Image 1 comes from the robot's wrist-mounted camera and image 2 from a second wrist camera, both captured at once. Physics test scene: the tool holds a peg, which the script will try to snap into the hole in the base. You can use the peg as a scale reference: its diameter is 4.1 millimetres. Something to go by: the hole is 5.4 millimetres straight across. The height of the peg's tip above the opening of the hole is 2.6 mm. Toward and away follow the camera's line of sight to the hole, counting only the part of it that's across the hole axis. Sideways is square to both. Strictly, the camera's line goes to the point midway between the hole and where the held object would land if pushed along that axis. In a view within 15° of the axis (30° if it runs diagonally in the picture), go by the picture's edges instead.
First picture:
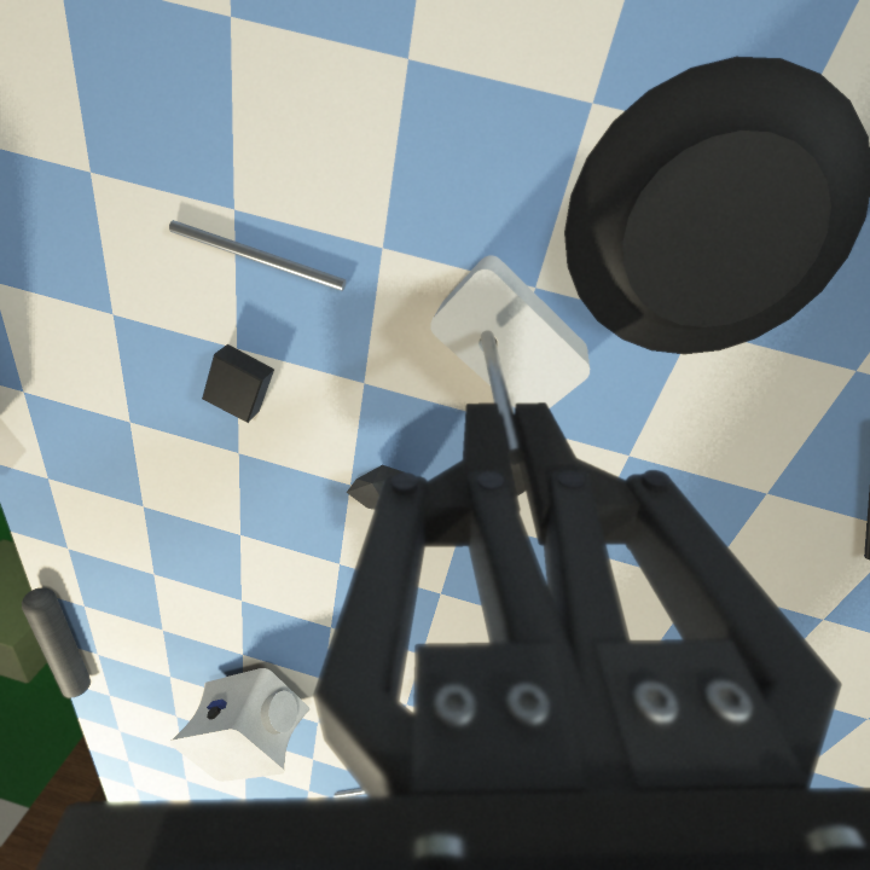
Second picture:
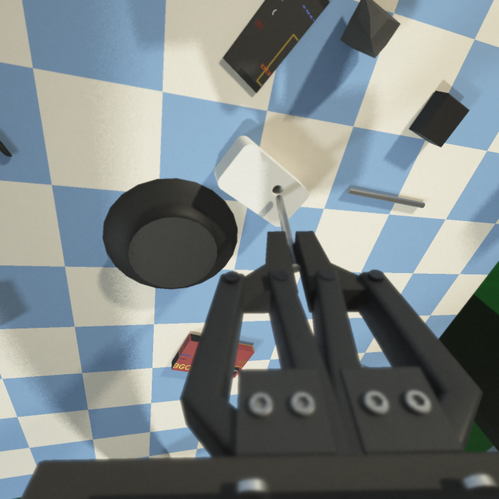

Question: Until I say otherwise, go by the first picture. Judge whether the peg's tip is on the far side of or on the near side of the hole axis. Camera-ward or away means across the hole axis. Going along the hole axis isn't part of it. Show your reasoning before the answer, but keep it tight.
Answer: The first picture: tip at [487, 336], hole at [488, 343]
The second picture: tip at [279, 198], hole at [277, 190]
Let g be the gap along the axis, d the offset away from the first picture's camera, and s the offset to the right in the first picture
s ≈ -1.0 mm
In the first picture it looks -2.0 mm out along the axis: 0.39 g + 0.92 d + 0.01 s = -2.0
In the second picture it looks 3.9 mm out along the axis: 0.5 g - 0.59 d - 0.64 s = 3.9
Solving: g = 2.6 mm, d = -3.3 mm
So: near side
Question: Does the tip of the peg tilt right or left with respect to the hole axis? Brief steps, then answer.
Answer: Tip at [487, 336]
50 mm back along its center line: [508, 425]
If it were straight, that would be at [462, 419]
The difference has a component of 45.6 px right
At about 4.46 px/mm, that's 45.6 / 4.46 = 10.2 mm
Its back end leans asin(10.2 / 50) = 12° that way, so its tip points left
So: left
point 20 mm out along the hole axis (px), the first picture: [480, 371]
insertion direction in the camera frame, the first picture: [0.19, -0.52, 0.83]
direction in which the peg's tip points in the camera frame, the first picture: [-0.02, -0.55, 0.83]
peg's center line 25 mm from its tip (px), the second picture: [284, 220]
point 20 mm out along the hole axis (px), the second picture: [289, 207]
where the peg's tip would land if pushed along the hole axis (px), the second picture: [277, 196]
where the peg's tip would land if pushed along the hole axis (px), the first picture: [488, 333]
